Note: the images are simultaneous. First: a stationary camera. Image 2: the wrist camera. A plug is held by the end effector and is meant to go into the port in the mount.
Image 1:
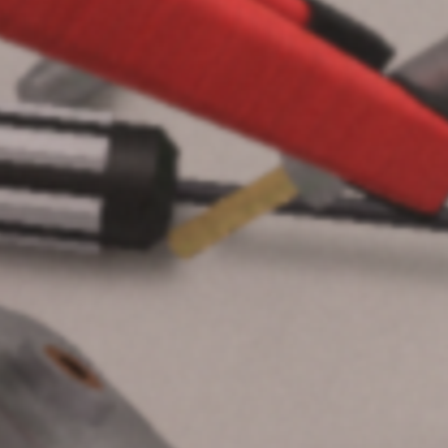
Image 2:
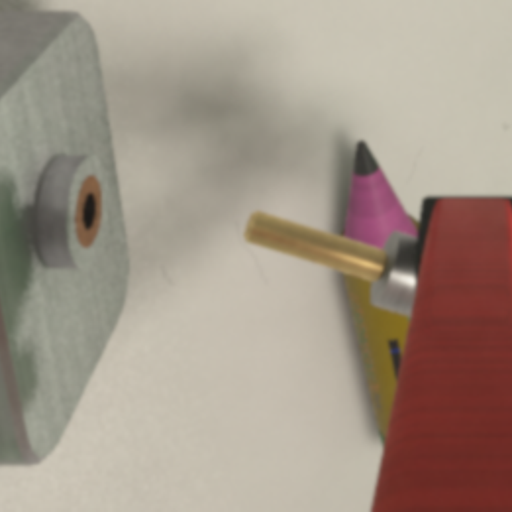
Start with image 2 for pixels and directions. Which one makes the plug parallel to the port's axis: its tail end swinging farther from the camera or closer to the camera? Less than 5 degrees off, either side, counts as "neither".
Closer

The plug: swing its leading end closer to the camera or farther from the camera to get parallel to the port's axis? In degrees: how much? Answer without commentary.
18 degrees farther
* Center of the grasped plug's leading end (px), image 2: (247, 224)
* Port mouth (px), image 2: (88, 211)
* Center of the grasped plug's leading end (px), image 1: (175, 247)
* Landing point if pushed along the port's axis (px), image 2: (91, 224)

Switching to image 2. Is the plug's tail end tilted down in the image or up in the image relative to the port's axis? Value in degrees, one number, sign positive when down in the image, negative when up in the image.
17
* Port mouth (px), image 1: (73, 367)
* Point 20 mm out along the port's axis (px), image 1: (169, 230)
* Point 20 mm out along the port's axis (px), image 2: (253, 211)
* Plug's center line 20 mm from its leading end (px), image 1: (314, 164)

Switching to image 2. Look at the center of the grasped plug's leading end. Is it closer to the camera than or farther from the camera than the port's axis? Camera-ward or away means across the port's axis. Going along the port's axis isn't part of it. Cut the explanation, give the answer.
Farther

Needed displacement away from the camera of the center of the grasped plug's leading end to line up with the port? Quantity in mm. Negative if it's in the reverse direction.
-1.3
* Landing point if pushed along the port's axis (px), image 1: (83, 378)
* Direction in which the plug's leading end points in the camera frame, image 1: [-0.81, 0.53, 0.23]
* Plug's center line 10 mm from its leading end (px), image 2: (324, 248)

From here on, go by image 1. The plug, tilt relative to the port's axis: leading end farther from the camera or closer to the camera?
Farther

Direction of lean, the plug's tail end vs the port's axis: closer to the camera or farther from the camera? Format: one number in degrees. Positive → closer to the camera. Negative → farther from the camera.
11

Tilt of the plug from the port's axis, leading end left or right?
Left

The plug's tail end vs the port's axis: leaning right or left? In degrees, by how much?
22 degrees right
